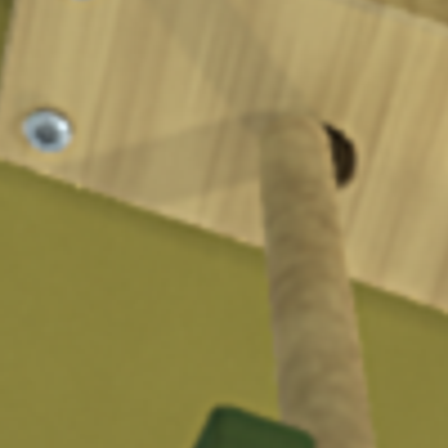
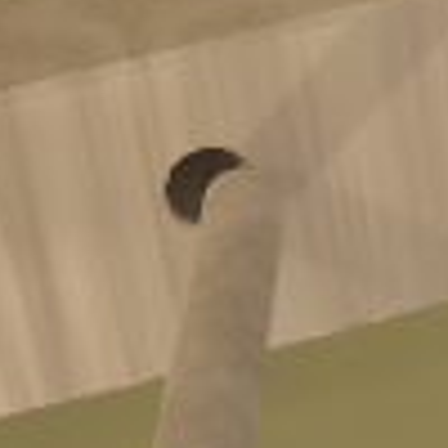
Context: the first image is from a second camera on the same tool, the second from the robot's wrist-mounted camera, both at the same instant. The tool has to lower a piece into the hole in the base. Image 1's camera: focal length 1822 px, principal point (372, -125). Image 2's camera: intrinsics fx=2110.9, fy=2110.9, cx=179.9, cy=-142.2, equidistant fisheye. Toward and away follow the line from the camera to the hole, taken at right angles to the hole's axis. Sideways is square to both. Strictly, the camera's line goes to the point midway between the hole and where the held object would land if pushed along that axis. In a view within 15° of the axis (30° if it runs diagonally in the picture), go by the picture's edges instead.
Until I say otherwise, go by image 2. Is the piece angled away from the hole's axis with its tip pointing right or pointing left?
Right
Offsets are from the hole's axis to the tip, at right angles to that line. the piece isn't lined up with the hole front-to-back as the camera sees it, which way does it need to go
forward, toward the camera
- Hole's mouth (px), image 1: (318, 157)
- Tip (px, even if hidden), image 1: (292, 142)
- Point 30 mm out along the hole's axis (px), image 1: (218, 387)
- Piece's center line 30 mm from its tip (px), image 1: (322, 395)
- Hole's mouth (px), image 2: (209, 188)
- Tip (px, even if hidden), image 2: (246, 200)
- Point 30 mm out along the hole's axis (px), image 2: (311, 406)
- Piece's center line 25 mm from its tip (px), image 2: (211, 405)
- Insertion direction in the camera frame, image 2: [-0.19, -0.30, 0.93]
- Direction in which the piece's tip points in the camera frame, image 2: [0.11, -0.37, 0.92]
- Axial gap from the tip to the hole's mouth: 0.9 mm
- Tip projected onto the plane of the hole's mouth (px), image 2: (243, 195)
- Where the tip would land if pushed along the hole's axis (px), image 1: (294, 137)
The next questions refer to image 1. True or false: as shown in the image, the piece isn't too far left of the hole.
False
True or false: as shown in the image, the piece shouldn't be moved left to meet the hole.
True
